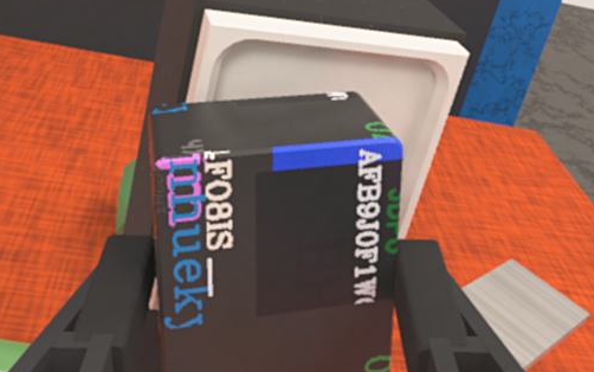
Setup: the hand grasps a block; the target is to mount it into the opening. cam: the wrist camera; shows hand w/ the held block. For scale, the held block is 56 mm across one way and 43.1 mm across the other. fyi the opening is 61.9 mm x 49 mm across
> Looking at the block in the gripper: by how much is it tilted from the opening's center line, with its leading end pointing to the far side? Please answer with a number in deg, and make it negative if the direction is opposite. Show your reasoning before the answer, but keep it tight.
If it were straight, the block would be seen about 40° from end-on
It's seen about 32° from end-on
Its tail end leans 40 - 32 = 8° to the near side, so its leading end points to the far side
So: 8
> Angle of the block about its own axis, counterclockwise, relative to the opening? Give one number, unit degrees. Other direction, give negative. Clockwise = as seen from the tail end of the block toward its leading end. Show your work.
Across its leading end, its midline runs from [157, 233] to [354, 212]
Matched to the opening, that would run from [158, 215] to [352, 229]
So it's rolled about 11° counterclockwise
So: 11
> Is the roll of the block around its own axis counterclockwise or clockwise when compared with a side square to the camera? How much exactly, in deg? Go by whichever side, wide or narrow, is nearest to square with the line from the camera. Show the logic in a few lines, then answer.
Across its leading end, its midline runs from [157, 233] to [354, 212]
Square to the camera, that would run from [162, 257] to [352, 188]
So it's rolled about 16° clockwise
So: 16 deg clockwise
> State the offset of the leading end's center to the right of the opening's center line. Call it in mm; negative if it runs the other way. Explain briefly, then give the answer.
Leading end at [258, 222], opening at [307, 184]
Gap along the axis ≈ 7.1 mm
Pushed straight in, it lands at [251, 201]
Its miss has a component of 57.9 px left
Scale that way ≈ 4.6 px/mm
Offset = 57.9 / 4.6 = 12.6 mm
So: -12.6
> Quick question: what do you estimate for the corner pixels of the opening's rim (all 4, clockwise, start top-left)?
[227, 45], [447, 69], [370, 294], [172, 295]
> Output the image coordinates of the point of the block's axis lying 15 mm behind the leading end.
[272, 263]
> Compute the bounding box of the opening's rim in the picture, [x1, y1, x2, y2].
[172, 45, 447, 295]
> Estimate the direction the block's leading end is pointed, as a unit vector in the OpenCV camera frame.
[-0.22, -0.28, 0.94]
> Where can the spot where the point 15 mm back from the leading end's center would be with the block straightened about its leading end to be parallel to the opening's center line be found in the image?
[275, 271]
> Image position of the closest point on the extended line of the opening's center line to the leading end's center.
[316, 204]
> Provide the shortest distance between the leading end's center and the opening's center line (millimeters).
12.7
